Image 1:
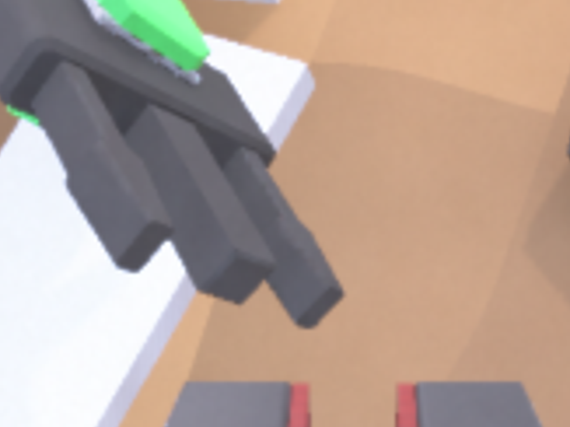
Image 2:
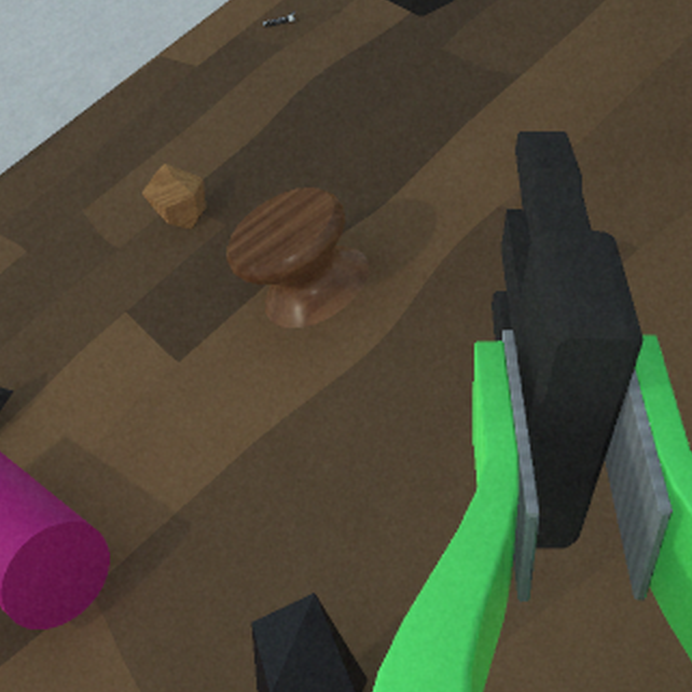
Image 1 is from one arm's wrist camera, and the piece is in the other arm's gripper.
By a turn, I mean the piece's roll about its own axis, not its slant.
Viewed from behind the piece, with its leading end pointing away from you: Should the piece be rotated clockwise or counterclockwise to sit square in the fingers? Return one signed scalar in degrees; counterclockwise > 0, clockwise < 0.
5
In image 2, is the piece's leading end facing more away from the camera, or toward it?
away
